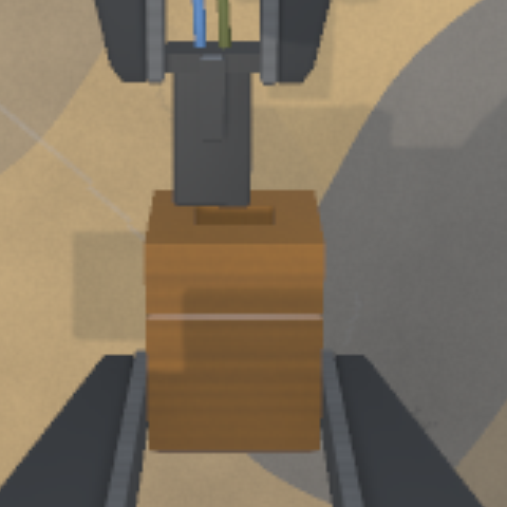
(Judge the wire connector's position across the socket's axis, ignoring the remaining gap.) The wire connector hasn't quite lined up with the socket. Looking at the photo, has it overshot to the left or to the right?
It has overshot to the left.

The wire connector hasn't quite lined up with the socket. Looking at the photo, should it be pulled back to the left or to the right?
It should be pulled back to the right.

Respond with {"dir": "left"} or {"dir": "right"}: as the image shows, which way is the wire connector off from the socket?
{"dir": "left"}
